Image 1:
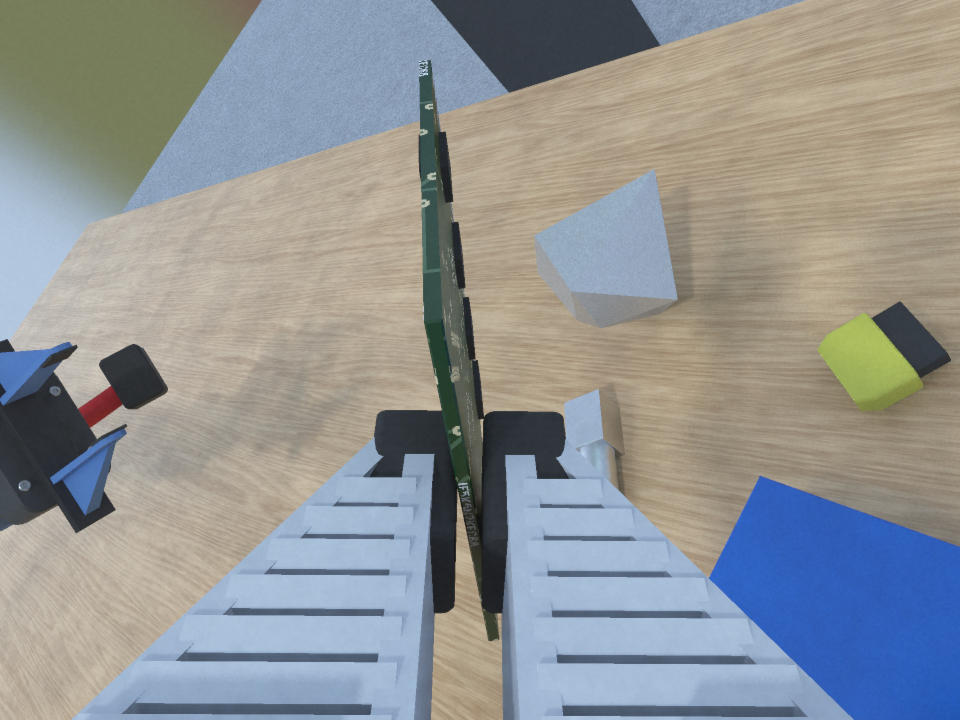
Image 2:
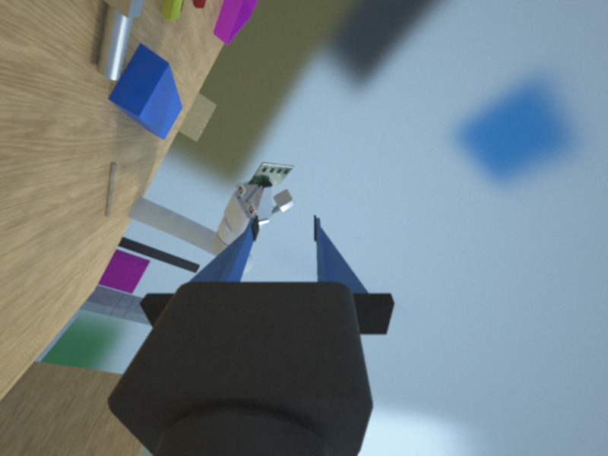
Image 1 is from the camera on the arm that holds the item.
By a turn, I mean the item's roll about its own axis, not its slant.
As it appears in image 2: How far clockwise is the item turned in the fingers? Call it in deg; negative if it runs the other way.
7
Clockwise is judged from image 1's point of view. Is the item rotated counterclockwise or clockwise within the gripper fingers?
Counterclockwise
